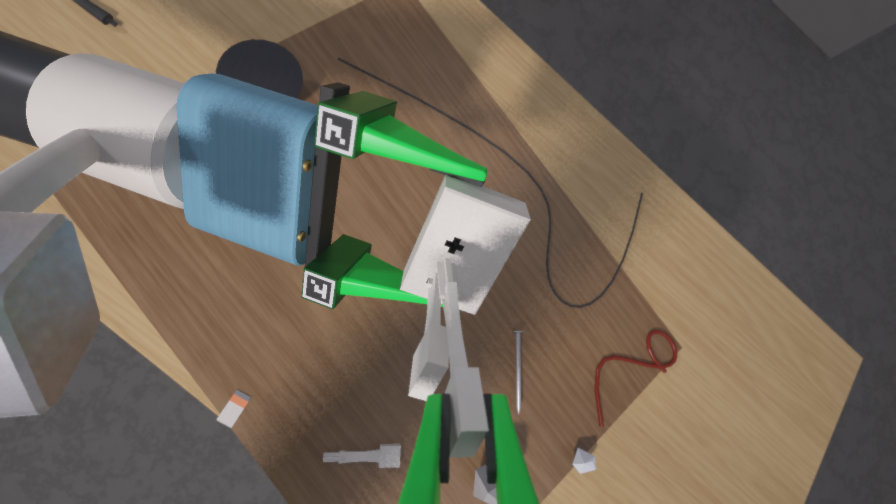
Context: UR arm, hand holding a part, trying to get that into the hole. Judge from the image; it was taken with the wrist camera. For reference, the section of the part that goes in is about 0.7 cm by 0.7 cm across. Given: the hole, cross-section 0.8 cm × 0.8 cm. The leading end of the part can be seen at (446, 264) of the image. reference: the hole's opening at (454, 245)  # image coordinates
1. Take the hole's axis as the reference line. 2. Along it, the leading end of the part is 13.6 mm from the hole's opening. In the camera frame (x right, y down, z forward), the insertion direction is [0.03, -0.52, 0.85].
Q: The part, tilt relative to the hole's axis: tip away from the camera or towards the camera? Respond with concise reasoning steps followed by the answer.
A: Tip at (446, 264)
50 mm back along its center line: (460, 387)
If it were straight, that would be at (440, 365)
The difference has a component of 25.8 px away from the camera
At about 2.39 px/mm, that's 25.8 / 2.39 = 10.8 mm
Its rear end leans asin(10.8 / 50) = 12° that way, so its tip points towards the camera
Answer: towards
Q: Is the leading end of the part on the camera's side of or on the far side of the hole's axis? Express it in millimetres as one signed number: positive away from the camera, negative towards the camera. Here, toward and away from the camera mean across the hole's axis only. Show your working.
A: Tip at (446, 264), hole at (454, 245)
Gap along the axis ≈ 13.6 mm
Pushed straight in, it lands at (446, 245)
Its miss has a component of 0.1 px towards the camera
Scale that way ≈ 2.09 px/mm
Offset = 0.1 / 2.09 = 0.0 mm
Answer: 0.0
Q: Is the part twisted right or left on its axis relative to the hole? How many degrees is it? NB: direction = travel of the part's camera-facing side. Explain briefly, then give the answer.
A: Across its tip, its midline runs from (436, 263) to (455, 264)
Matched to the hole, that would run from (437, 262) to (454, 266)
So it's rolled about 12° left
Answer: left, 12°
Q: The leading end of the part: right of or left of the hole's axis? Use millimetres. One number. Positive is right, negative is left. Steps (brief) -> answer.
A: Tip at (446, 264), hole at (454, 245)
Gap along the axis ≈ 13.6 mm
Pushed straight in, it lands at (446, 245)
Its miss has a component of 7.3 px left
Scale that way ≈ 2.45 px/mm
Offset = 7.3 / 2.45 = 3.0 mm
Answer: -3.0
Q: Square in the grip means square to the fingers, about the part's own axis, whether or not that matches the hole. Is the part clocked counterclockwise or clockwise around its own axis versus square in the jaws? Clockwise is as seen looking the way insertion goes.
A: clockwise
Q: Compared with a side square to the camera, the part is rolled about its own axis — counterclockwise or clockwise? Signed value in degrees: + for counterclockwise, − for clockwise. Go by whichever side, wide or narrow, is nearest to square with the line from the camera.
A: -15
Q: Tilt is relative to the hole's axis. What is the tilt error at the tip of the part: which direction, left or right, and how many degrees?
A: Left, 7°
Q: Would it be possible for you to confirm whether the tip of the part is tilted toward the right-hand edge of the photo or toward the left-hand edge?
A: It is tilted toward the left-hand edge.
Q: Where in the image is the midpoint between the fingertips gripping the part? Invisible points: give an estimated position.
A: (466, 399)
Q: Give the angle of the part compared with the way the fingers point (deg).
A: 14°
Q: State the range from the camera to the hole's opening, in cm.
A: 17.3 cm
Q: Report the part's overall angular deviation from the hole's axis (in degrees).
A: 14°
